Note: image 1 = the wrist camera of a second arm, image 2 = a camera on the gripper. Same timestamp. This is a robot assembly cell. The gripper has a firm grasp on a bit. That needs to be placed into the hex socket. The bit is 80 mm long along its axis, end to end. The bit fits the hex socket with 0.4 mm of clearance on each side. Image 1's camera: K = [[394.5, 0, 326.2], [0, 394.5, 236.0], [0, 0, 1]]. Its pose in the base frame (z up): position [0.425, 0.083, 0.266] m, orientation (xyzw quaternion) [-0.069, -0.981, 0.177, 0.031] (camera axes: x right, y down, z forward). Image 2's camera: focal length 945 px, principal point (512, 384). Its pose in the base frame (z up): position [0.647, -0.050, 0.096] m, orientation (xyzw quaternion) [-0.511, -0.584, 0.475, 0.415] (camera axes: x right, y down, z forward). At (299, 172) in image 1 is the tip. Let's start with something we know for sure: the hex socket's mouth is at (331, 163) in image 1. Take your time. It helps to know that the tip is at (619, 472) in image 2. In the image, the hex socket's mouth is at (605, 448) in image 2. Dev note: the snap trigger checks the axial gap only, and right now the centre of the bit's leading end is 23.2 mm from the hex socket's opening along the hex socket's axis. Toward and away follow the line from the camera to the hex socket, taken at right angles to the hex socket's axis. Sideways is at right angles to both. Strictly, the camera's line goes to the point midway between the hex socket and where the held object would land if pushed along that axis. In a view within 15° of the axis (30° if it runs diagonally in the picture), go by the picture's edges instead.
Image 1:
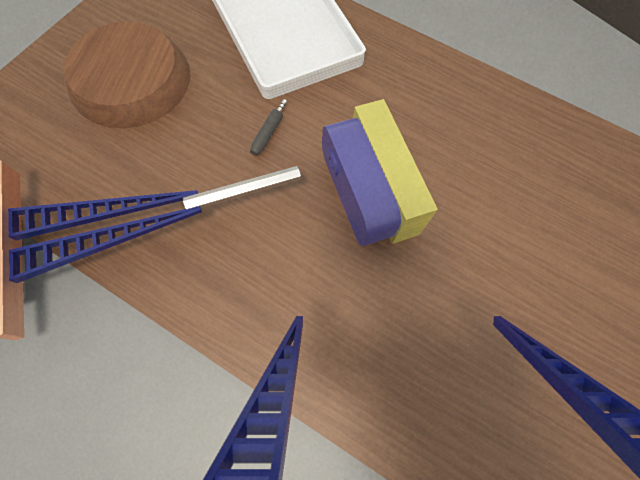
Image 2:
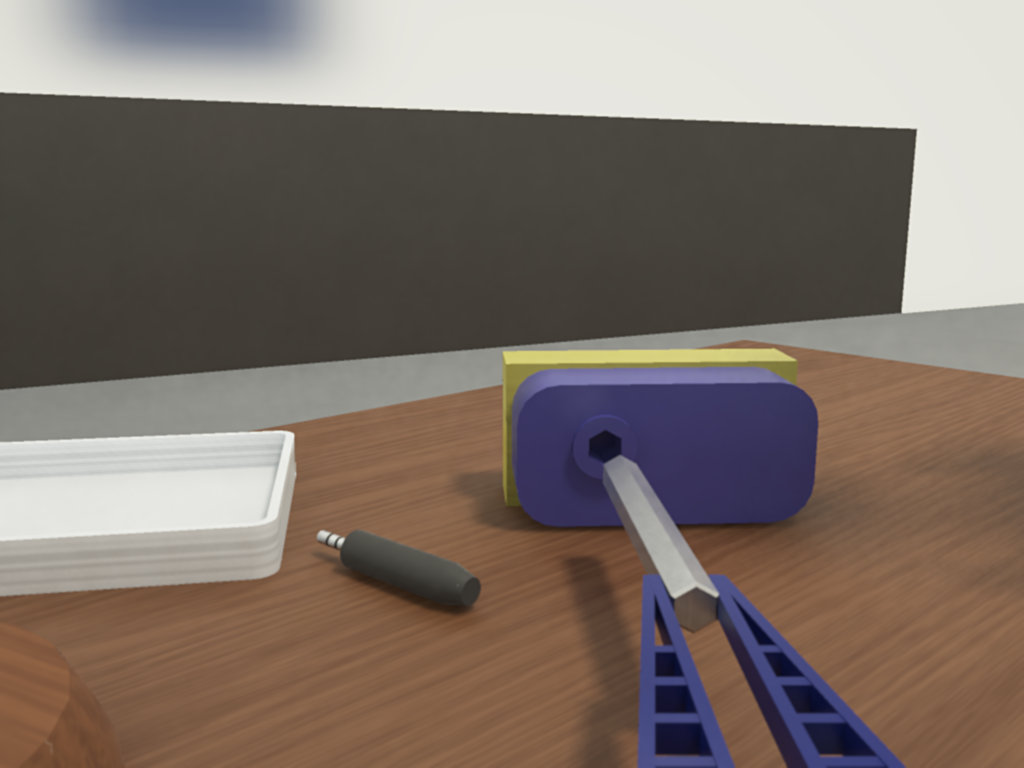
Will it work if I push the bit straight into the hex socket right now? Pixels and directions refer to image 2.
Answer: Yes. It's lined up and straight, so push it straight in.

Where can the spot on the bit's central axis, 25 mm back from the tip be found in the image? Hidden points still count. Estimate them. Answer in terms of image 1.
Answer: (264, 182)

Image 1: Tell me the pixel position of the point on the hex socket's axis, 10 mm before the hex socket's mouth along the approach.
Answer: (317, 167)

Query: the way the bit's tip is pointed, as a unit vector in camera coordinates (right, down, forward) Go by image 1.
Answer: [0.94, -0.29, 0.15]

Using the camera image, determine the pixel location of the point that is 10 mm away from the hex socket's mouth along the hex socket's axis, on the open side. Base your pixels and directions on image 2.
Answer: (610, 458)

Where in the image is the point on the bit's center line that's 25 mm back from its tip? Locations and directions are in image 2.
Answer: (637, 504)

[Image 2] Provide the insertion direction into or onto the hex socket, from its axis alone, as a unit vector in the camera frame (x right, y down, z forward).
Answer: [-0.06, -0.20, 0.98]

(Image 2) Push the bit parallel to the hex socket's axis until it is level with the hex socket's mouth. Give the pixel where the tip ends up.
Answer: (605, 448)

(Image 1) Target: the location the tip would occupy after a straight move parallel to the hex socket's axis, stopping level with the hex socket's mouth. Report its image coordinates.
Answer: (331, 163)

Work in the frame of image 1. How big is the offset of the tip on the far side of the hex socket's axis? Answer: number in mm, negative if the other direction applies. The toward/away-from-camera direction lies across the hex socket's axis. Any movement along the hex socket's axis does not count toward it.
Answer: 0
